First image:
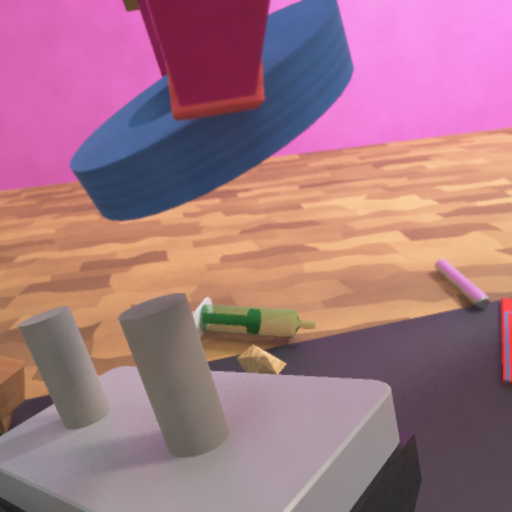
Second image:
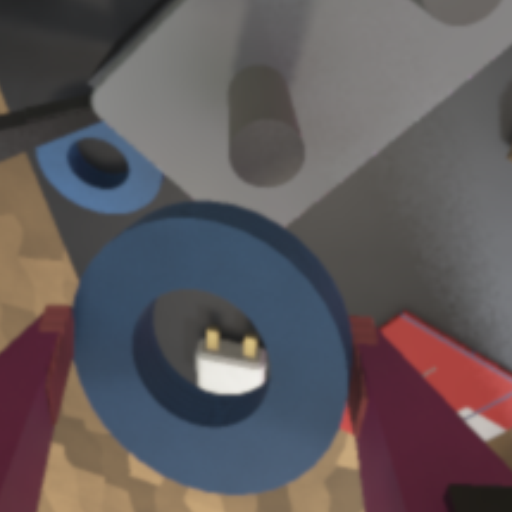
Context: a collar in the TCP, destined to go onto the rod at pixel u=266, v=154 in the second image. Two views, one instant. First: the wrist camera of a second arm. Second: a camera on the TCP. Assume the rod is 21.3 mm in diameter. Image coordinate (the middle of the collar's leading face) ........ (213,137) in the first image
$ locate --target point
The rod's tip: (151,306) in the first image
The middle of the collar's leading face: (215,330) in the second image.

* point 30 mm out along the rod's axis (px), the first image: (115,202)
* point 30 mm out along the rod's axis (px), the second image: (275,213)
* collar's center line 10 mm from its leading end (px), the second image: (202,353)
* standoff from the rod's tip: 36 mm
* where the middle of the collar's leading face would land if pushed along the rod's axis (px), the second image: (217,240)
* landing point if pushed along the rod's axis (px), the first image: (252,284)
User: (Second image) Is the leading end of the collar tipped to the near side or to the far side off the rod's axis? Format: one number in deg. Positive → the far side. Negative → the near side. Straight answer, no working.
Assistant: 13
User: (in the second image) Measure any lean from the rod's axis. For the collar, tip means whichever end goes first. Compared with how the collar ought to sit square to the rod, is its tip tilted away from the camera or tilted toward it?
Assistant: Away from the camera
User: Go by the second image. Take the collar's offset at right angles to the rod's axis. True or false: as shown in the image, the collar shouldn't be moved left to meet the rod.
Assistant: True
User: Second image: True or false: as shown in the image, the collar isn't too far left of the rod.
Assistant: False
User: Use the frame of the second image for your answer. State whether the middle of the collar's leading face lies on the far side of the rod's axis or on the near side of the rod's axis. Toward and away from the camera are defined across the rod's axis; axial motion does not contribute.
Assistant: far side
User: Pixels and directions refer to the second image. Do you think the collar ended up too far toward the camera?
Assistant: No
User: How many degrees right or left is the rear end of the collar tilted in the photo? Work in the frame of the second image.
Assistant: 16° left.
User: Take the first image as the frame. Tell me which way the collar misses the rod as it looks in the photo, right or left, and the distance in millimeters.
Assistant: Right, 28 millimeters
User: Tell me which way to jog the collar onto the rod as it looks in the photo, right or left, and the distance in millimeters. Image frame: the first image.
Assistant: Left, 28 millimeters
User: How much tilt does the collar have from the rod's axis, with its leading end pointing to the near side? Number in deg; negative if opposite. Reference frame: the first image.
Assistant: -17
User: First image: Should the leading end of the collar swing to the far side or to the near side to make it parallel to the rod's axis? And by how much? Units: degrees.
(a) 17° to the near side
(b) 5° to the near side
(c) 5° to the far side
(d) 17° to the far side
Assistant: a
